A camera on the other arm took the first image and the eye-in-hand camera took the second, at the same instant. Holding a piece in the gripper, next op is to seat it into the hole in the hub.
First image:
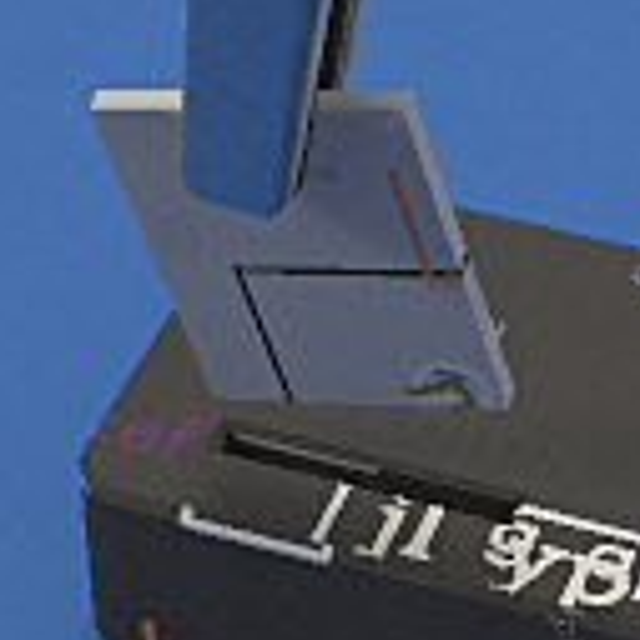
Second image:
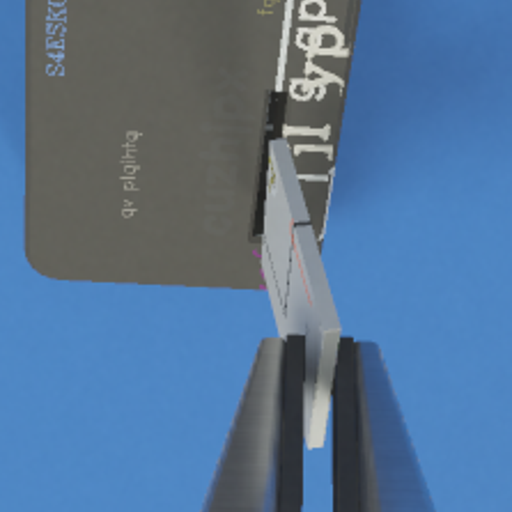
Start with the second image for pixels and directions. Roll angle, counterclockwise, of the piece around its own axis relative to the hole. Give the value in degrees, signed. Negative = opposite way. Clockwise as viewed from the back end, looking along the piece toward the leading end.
4

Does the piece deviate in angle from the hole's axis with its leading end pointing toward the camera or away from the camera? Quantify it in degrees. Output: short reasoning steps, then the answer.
Leading end at (272, 202)
30 mm back along its center line: (320, 379)
If it were straight, that would be at (287, 346)
The difference has a component of 41.5 px away from the camera
At about 6.29 px/mm, that's 41.5 / 6.29 = 6.6 mm
Its back end leans asin(6.6 / 30) = 13° that way, so its leading end points toward the camera
Answer: 13° toward

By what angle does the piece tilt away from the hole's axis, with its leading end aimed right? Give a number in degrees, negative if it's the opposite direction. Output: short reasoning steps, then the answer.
Leading end at (272, 202)
30 mm back along its center line: (320, 379)
If it were straight, that would be at (287, 346)
The difference has a component of 30.3 px right
At about 8.37 px/mm, that's 30.3 / 8.37 = 3.6 mm
Its back end leans asin(3.6 / 30) = 7° that way, so its leading end points left
Answer: -7
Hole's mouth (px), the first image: (366, 471)
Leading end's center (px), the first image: (363, 395)
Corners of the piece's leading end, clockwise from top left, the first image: (222, 379), (515, 390), (508, 411), (214, 399)
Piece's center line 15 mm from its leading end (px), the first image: (311, 262)
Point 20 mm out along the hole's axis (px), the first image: (361, 277)
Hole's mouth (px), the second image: (269, 169)
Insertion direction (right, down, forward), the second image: [-0.08, -0.59, 0.80]
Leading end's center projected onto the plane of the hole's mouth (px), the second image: (269, 170)
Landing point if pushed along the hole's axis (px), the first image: (364, 470)
